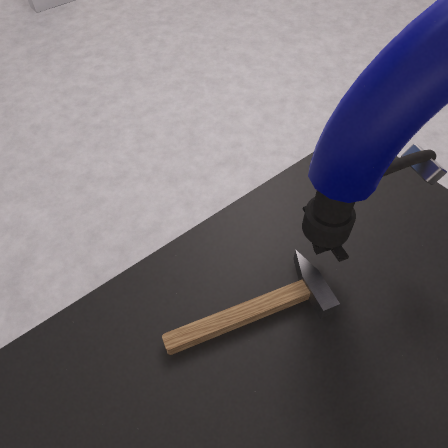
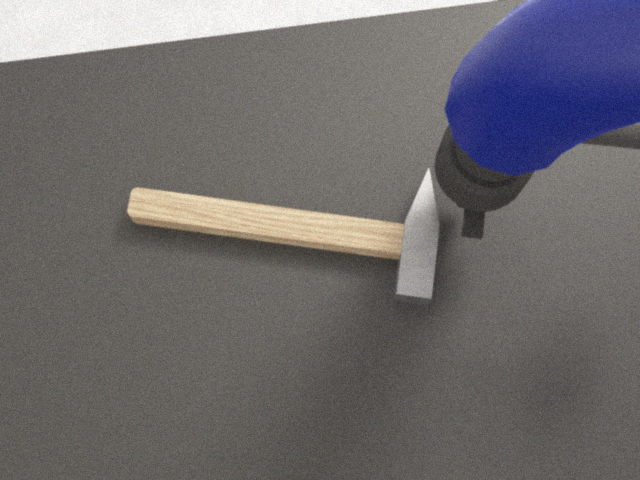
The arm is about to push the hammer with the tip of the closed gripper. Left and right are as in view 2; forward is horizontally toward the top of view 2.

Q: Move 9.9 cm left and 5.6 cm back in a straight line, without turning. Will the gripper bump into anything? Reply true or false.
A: true
